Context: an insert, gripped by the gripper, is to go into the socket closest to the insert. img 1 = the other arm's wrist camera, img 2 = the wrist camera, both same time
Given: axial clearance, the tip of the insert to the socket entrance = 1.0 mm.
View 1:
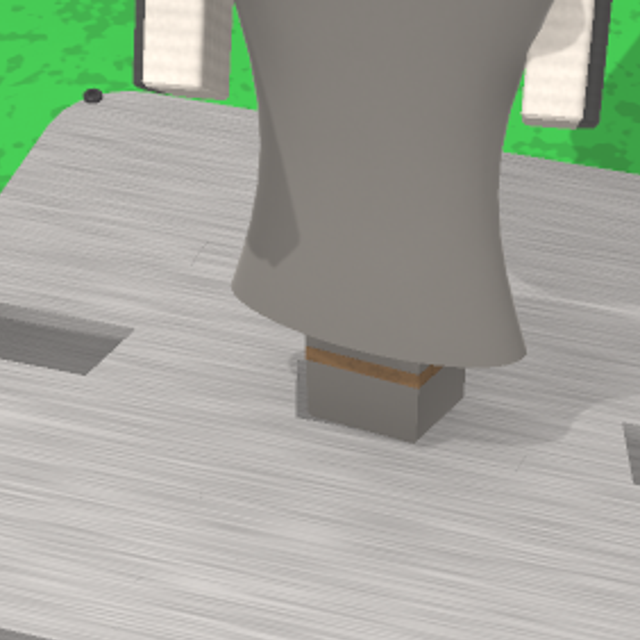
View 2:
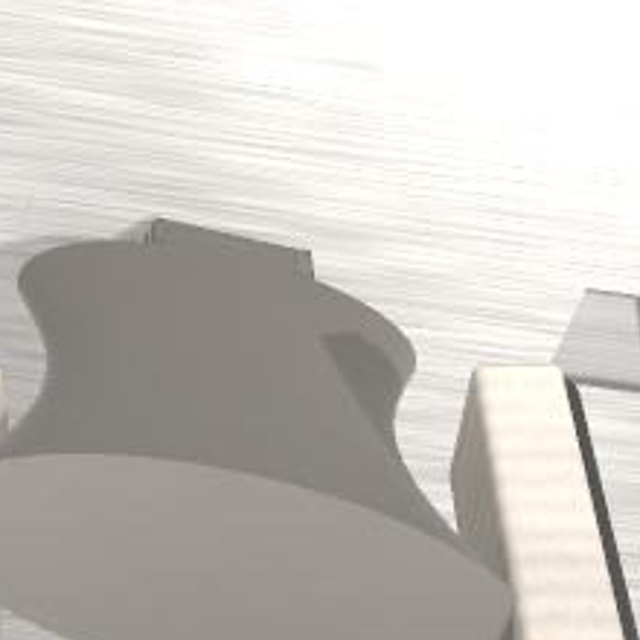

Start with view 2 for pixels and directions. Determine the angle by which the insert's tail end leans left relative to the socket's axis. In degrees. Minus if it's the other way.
+0.6
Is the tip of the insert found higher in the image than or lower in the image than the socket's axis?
Higher
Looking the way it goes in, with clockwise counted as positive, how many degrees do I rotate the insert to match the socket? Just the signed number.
-5.1
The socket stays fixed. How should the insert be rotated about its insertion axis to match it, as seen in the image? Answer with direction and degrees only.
counterclockwise 5.1 degrees
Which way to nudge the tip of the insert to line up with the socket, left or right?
Right
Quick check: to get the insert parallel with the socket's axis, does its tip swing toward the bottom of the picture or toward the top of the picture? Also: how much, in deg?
2.6° down
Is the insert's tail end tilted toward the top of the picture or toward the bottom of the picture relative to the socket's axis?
Down
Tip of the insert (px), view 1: (375, 406)
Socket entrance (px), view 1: (362, 401)
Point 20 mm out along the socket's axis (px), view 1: (360, 312)
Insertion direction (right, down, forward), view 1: [-0.02, 0.63, 0.77]
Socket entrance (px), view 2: (232, 288)
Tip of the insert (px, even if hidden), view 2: (214, 276)
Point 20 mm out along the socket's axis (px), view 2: (238, 330)
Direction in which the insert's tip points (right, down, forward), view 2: [0.01, -0.10, 1.00]
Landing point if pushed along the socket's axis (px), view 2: (214, 274)
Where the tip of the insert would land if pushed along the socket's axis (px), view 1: (375, 410)
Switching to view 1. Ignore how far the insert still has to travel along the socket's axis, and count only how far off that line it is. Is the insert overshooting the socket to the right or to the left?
right
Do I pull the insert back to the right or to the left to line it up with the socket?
left
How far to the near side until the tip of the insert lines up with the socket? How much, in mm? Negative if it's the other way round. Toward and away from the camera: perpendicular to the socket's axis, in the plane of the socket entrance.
-2.3
